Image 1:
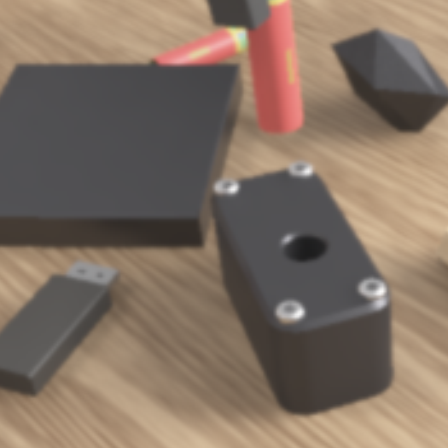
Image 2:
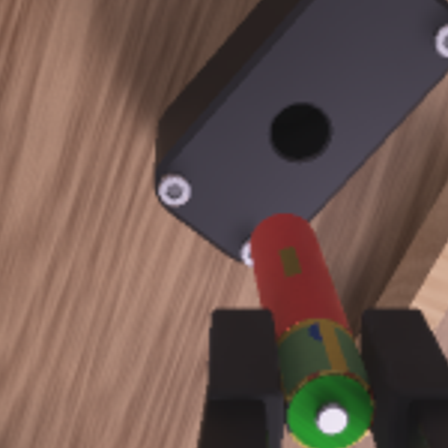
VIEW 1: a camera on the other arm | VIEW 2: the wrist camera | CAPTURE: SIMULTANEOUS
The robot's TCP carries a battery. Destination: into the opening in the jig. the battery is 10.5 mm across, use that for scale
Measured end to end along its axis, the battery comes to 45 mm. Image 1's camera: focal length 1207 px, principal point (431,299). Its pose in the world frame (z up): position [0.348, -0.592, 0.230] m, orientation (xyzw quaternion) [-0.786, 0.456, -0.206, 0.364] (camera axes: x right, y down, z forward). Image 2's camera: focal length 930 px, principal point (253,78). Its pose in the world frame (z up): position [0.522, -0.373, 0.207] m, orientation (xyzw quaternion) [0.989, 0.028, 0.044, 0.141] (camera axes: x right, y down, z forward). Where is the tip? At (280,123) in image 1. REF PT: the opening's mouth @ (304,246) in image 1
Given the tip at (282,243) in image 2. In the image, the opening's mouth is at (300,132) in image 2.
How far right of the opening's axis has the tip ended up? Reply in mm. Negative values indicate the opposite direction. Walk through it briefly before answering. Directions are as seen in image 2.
Tip at (282,243), opening at (300,132)
Gap along the axis ≈ 44.0 mm
Pushed straight in, it lands at (259,144)
Its miss has a component of 43.1 px left
Scale that way ≈ 4.97 px/mm
Offset = 43.1 / 4.97 = 8.7 mm
=> -8.7
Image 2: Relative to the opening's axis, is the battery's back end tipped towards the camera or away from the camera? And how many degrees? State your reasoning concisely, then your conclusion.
If it were straight, the battery would be seen about 27° from end-on
It's seen about 26° from end-on
Its back end leans 27 - 26 = 1° towards the camera, so its tip points away from the camera
=> Towards, 1°
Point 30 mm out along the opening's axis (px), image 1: (295,152)
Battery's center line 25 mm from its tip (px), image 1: (268,27)
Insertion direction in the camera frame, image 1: [0.01, 0.76, 0.65]
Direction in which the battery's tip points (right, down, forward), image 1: [0.03, 0.77, 0.63]
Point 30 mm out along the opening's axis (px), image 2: (322,192)
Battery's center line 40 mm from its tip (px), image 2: (324,392)
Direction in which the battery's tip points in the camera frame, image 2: [-0.09, -0.25, 0.96]
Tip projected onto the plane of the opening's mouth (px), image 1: (295,266)
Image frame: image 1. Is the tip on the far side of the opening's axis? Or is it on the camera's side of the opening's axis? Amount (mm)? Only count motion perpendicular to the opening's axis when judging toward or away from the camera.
Camera's side, 8.2 mm
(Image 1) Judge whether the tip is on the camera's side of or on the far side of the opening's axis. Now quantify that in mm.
Camera's side, 8.2 mm
